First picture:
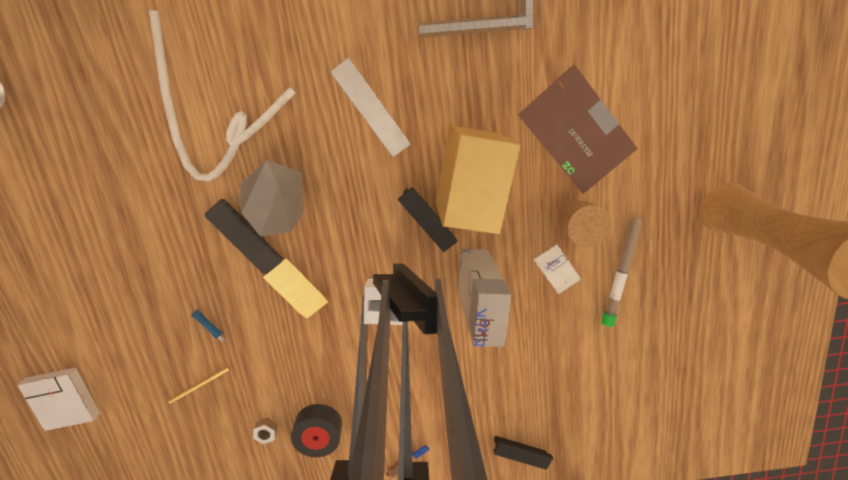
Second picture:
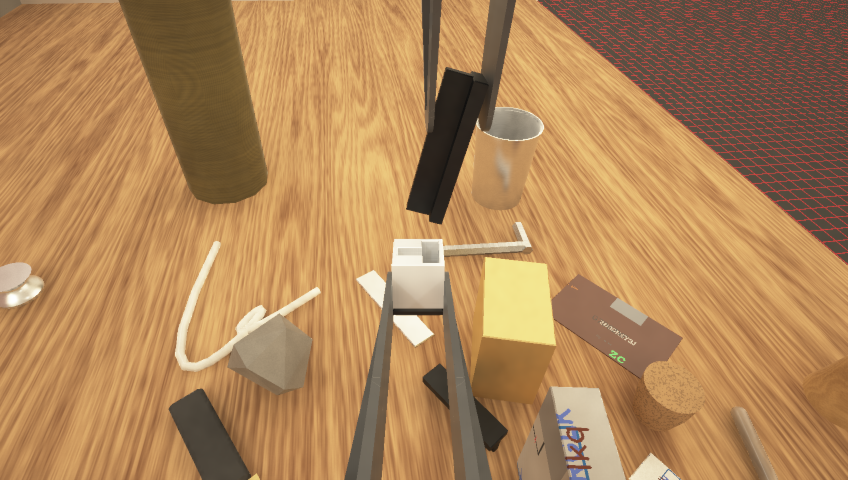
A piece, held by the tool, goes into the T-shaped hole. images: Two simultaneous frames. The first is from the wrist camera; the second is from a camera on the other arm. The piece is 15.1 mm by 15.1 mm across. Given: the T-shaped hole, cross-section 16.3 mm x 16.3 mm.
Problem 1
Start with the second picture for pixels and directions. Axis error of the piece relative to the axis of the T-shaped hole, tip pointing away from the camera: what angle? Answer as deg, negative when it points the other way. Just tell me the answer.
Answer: 2.8
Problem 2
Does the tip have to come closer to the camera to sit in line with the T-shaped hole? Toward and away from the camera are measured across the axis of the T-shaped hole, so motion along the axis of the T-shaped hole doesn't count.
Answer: Yes
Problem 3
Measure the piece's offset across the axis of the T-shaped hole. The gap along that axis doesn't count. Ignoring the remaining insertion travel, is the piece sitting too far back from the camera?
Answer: Yes.
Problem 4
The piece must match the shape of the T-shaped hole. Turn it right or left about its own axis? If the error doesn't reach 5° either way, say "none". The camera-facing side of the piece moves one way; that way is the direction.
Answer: none
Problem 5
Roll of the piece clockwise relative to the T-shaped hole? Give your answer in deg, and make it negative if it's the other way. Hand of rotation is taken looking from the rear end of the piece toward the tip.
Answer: 1.3
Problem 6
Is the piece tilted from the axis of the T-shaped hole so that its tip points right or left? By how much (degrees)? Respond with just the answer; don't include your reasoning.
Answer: Left, 14.8°
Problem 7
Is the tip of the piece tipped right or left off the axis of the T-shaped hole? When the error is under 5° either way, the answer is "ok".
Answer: Left
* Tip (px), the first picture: (387, 278)
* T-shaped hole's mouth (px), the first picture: (383, 305)
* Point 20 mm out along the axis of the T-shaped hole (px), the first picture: (380, 316)
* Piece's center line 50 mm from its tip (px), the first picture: (414, 309)
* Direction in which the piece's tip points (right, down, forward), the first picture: [-0.27, -0.15, 0.95]
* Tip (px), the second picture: (423, 211)
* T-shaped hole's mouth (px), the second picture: (418, 251)
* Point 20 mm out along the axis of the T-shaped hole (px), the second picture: (418, 205)
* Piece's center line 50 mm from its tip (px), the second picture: (460, 94)
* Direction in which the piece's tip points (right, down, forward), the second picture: [-0.25, 0.82, 0.52]
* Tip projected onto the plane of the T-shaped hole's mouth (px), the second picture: (423, 231)
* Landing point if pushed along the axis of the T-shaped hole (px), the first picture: (388, 274)
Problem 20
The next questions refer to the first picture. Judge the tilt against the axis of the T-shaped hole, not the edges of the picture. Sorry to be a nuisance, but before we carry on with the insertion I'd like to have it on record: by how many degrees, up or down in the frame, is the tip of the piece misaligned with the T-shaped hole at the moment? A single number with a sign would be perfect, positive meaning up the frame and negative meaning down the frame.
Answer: +3.2°
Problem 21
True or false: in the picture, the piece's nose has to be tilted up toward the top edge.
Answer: False
